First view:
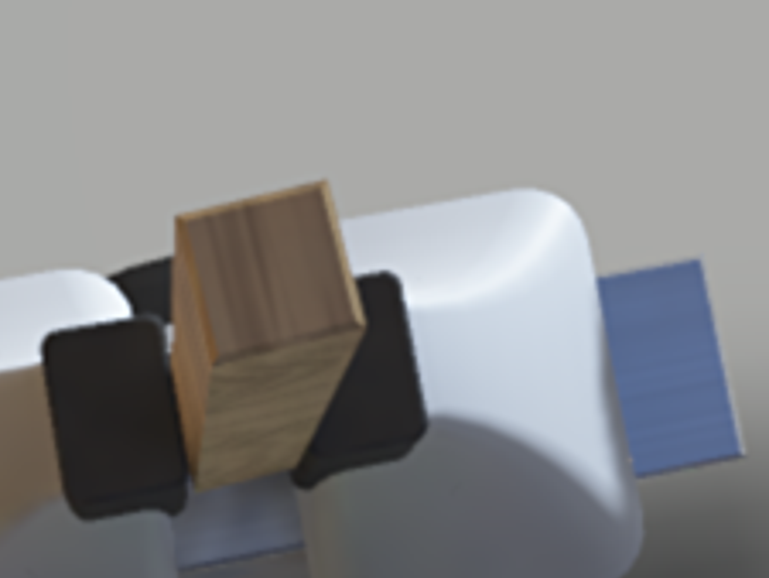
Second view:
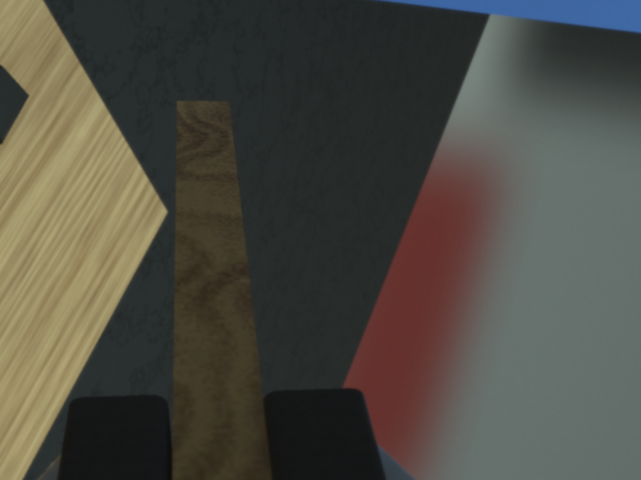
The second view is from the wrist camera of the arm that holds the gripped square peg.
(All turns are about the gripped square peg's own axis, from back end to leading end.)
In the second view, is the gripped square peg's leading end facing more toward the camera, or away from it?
Away
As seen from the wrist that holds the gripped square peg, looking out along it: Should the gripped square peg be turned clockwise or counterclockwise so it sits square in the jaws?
Counterclockwise
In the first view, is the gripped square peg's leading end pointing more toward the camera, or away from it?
Toward
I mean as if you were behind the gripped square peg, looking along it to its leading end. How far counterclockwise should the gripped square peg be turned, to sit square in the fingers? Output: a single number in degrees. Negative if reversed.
3.8
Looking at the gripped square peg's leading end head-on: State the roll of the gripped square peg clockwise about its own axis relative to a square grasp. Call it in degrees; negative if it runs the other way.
-3.8
